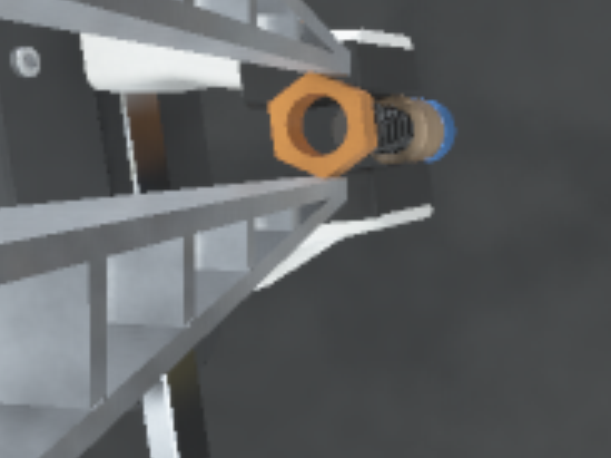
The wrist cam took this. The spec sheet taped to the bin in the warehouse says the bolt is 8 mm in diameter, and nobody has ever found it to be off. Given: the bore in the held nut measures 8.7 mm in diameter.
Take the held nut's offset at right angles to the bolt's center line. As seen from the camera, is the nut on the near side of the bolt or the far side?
far
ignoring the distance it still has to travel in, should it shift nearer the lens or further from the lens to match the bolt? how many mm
nearer the lens, 3.0 mm
